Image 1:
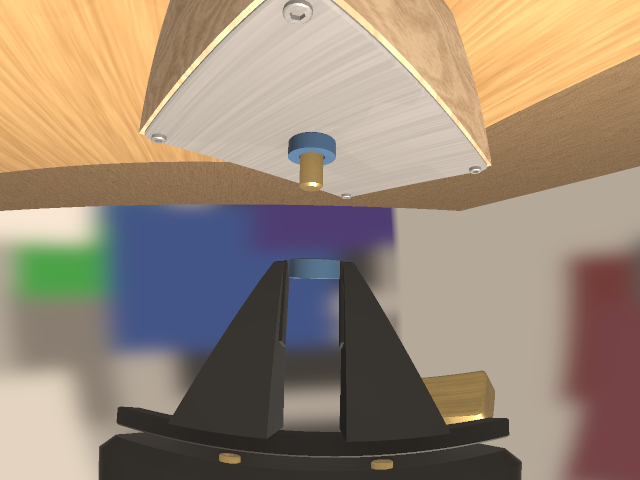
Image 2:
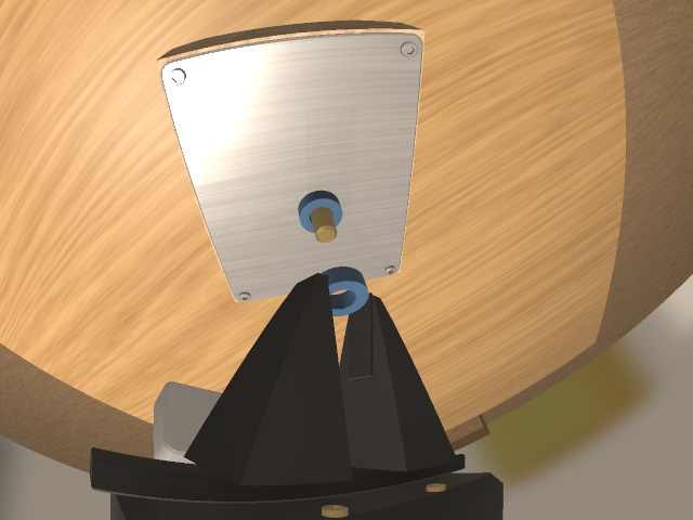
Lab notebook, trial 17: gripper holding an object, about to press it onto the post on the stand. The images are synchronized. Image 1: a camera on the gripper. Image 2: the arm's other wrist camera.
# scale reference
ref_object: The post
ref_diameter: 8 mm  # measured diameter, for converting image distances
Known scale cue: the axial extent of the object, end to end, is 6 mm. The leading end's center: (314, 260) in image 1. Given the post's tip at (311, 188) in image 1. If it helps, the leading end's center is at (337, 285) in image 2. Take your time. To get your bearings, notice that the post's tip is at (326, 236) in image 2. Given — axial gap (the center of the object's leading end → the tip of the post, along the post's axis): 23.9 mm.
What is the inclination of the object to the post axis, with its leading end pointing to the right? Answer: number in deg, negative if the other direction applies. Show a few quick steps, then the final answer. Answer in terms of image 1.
Leading end at (314, 260)
10 mm back along its center line: (313, 291)
If it were straight, that would be at (313, 291)
The difference has a component of 0.0 px to the left
At about 3.12 px/mm, that's 0.0 / 3.12 = 0.0 mm
Its back end leans asin(0.0 / 10) = 0° that way
So: 0
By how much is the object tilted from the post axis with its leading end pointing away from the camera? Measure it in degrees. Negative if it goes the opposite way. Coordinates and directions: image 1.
0
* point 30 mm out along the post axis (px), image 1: (309, 279)
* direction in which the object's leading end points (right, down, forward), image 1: [0.02, -0.99, 0.14]
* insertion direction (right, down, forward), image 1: [0.01, -0.99, 0.14]
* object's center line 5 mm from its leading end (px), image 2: (340, 297)
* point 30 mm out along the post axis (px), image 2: (345, 302)
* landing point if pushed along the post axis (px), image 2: (323, 234)
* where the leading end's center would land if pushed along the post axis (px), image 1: (315, 188)
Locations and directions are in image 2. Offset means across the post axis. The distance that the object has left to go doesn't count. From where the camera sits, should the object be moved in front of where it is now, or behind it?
behind
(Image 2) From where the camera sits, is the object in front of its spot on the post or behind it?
in front
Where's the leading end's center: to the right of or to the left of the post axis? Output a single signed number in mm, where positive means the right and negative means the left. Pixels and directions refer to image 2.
-0.9
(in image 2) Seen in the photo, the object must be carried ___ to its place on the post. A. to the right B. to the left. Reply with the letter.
A
